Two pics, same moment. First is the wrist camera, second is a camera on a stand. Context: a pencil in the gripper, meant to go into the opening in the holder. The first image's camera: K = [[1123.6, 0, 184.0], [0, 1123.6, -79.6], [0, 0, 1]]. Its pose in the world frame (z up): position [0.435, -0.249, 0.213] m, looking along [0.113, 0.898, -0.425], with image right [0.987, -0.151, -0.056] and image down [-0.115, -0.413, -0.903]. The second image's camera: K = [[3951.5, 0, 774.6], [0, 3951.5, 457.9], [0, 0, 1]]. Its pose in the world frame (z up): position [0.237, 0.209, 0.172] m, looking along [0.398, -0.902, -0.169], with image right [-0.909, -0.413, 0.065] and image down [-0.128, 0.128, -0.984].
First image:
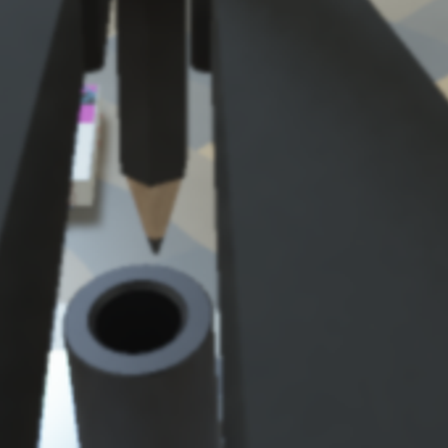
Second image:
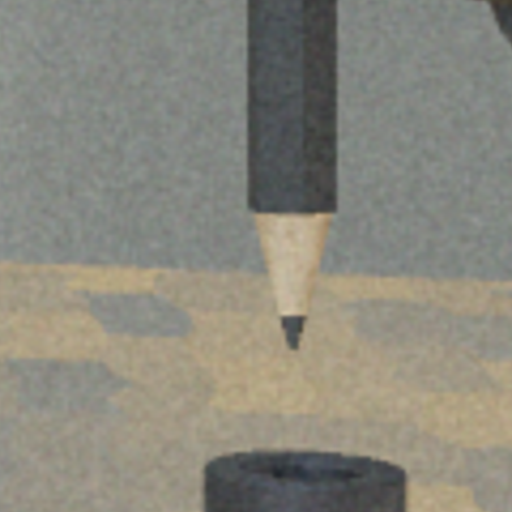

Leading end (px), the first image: (155, 252)
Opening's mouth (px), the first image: (137, 315)
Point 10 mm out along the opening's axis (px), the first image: (132, 258)
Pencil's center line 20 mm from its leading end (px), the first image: (153, 124)
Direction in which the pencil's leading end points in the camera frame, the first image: [0.00, 0.91, 0.42]
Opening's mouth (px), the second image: (306, 467)
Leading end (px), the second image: (293, 349)
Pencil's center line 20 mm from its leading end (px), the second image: (292, 152)
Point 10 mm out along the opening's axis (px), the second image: (311, 370)
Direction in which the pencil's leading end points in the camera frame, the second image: [-0.01, 0.99, 0.14]
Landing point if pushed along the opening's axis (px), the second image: (288, 461)
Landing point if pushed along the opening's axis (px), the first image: (161, 320)
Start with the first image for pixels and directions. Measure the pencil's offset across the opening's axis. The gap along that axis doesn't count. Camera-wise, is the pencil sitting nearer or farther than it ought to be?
nearer
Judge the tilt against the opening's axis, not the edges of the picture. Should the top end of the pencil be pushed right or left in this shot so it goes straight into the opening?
Left.
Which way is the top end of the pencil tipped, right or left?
It's tipped right.
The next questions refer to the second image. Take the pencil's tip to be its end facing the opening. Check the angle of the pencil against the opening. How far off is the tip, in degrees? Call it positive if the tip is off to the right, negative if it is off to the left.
+3°
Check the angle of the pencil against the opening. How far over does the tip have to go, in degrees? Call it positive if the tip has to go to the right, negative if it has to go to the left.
-3°
